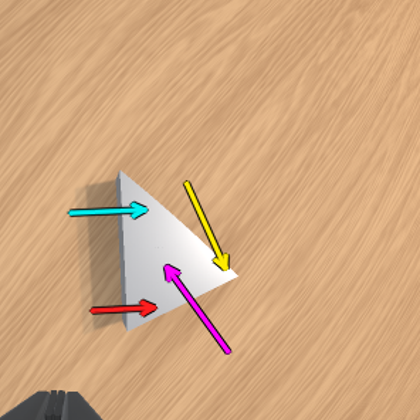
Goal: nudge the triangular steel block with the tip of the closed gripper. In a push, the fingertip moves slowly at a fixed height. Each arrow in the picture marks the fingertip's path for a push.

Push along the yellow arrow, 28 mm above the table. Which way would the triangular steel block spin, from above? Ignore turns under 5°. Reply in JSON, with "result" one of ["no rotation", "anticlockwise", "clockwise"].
{"result": "clockwise"}
